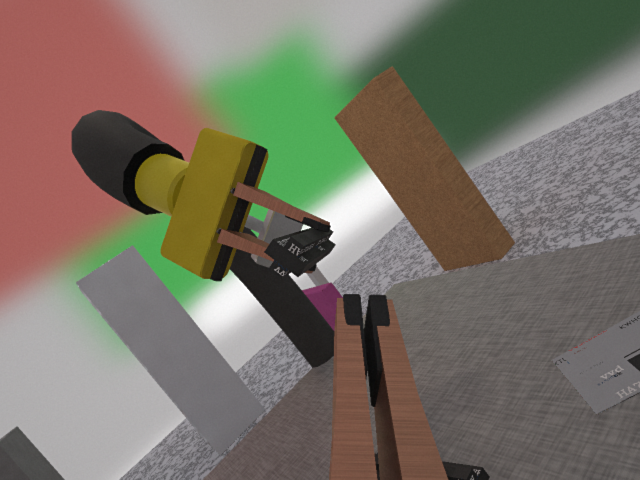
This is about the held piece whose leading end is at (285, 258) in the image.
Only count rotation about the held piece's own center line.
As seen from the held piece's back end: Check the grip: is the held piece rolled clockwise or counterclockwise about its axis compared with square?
counterclockwise
